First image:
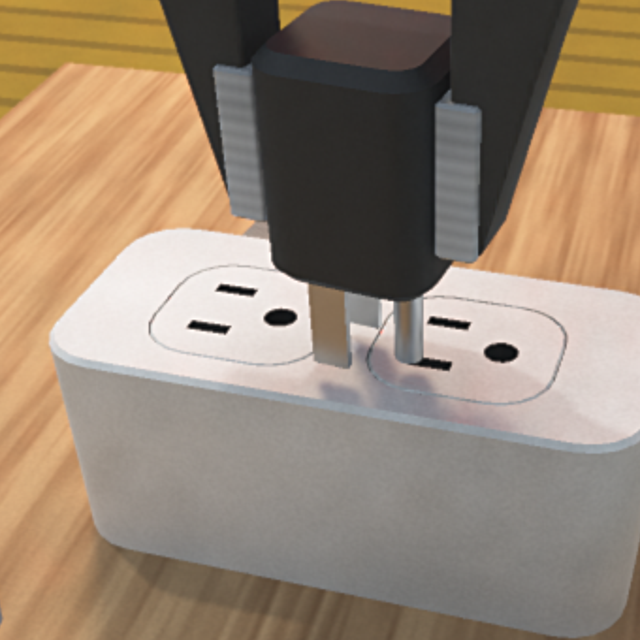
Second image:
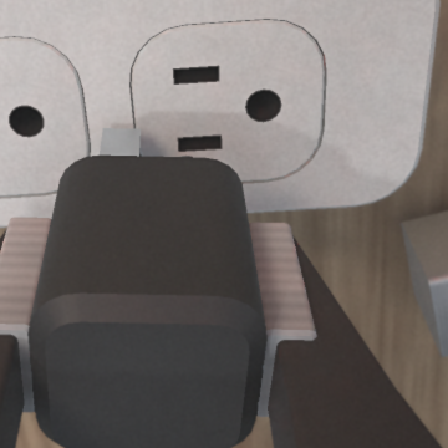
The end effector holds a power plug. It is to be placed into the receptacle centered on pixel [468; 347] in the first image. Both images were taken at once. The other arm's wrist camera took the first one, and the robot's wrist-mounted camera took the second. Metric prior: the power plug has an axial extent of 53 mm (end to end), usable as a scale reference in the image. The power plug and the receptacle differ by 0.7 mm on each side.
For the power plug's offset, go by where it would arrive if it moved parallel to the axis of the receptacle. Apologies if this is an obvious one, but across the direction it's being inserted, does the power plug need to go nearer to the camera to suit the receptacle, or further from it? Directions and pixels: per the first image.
further
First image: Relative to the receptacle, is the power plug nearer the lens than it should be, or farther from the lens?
Nearer
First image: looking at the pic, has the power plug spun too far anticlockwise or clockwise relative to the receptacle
clockwise
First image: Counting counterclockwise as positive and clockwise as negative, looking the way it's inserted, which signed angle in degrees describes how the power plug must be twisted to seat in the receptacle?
6°
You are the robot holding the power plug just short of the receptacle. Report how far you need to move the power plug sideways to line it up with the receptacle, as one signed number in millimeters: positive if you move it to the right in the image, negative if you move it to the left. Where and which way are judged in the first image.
+15.5 mm
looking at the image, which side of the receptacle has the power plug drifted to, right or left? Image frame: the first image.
left
